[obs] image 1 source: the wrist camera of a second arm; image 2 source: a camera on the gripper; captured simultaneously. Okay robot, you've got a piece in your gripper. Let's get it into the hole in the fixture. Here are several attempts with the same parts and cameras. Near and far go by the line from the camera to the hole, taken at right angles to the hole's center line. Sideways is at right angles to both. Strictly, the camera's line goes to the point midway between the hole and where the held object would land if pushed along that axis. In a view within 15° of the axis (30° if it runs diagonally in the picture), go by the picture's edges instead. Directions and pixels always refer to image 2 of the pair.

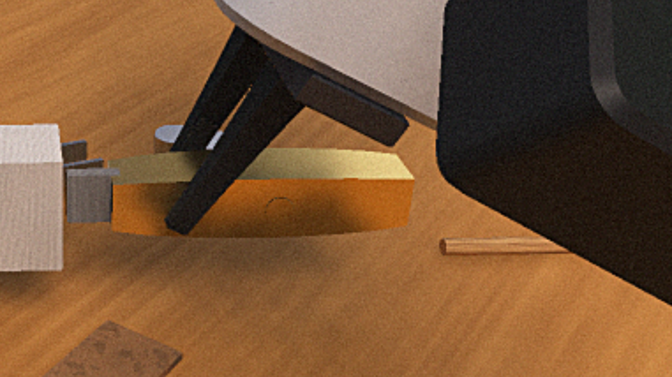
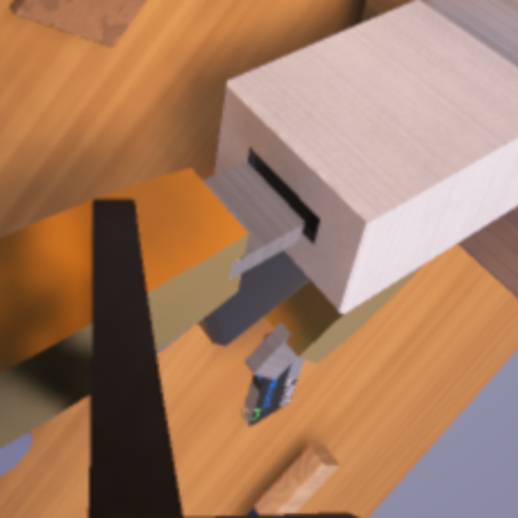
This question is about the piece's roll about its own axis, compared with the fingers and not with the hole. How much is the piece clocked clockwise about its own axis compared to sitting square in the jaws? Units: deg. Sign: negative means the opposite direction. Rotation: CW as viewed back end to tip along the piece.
0
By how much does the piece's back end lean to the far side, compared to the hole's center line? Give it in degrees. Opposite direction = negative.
0
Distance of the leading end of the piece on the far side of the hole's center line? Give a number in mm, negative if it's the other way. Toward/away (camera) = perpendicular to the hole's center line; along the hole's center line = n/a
0.0
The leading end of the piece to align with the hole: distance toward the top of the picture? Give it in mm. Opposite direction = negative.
0.0

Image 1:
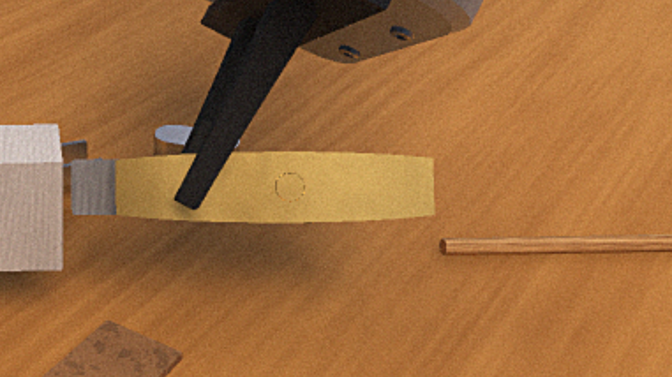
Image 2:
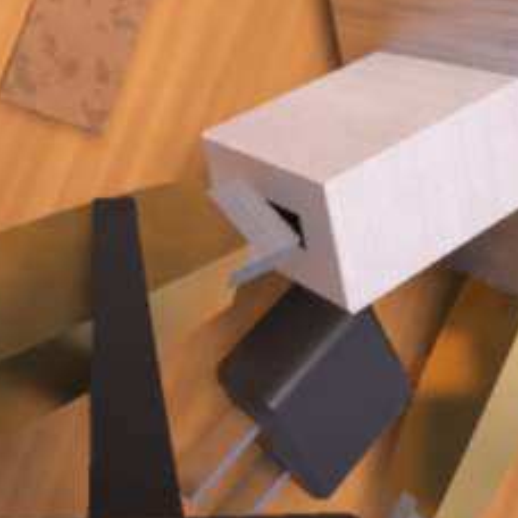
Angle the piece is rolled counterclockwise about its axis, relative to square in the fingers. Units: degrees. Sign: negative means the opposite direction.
0
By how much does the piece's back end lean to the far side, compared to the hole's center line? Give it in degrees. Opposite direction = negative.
-5
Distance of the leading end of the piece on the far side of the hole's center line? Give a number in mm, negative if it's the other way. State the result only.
-4.6
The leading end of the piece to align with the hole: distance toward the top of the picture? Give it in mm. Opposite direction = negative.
0.0

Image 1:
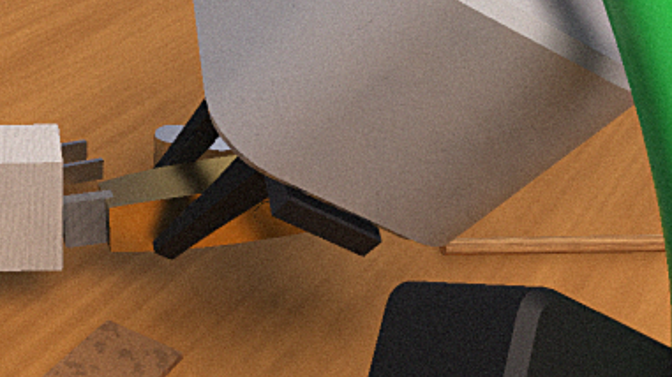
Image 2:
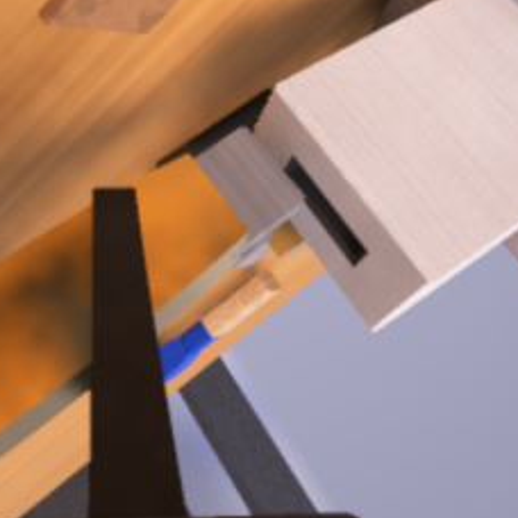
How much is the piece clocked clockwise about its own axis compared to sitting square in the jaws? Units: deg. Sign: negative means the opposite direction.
15
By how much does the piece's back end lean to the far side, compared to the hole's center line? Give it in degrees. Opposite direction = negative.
7
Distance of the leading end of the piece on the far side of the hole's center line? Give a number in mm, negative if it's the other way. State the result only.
4.1
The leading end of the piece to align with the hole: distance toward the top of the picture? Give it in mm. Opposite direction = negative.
-8.0
